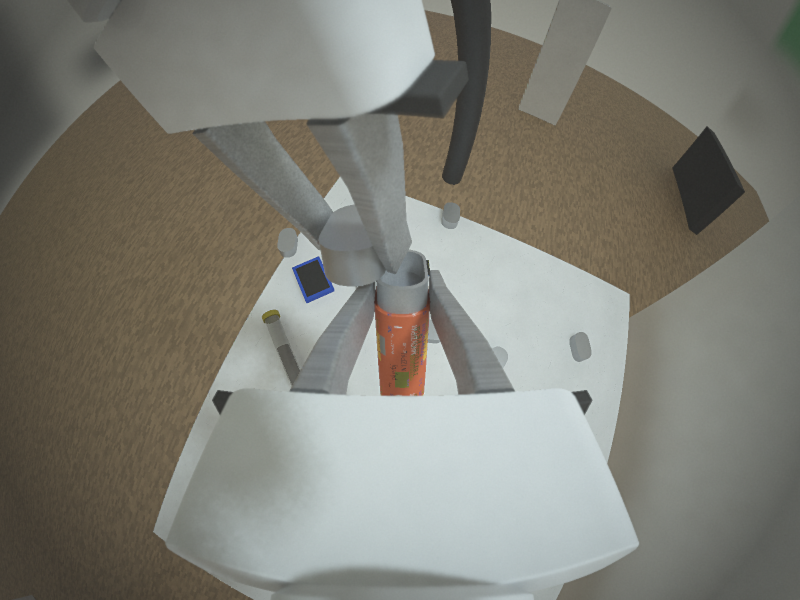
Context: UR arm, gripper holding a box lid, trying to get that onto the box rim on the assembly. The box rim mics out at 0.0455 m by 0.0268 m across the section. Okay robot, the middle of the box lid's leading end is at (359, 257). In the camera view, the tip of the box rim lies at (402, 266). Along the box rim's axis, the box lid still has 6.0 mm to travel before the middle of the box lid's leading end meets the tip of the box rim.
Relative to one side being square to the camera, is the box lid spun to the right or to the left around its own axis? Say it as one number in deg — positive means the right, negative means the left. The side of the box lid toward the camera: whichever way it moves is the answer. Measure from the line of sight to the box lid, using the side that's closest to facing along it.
-13
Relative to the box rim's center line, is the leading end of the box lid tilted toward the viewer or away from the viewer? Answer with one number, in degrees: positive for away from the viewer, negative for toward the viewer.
+7
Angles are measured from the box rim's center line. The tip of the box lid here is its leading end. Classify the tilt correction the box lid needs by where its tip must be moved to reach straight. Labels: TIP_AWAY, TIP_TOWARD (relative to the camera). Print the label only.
TIP_TOWARD
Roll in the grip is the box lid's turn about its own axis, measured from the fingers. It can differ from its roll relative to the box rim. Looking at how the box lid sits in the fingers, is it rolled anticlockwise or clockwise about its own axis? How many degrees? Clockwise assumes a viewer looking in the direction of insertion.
25 degrees anticlockwise
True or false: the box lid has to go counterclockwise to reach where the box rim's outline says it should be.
True.
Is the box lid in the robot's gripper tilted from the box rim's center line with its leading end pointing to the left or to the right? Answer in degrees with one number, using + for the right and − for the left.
+1
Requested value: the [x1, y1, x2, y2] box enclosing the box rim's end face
[376, 249, 428, 289]
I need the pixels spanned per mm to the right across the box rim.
1.9
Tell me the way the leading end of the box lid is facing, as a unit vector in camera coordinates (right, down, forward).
[0.01, 0.77, 0.64]
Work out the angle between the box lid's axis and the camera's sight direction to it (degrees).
57
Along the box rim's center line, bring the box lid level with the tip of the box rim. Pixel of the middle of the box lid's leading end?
(359, 267)
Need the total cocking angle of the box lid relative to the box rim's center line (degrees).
7
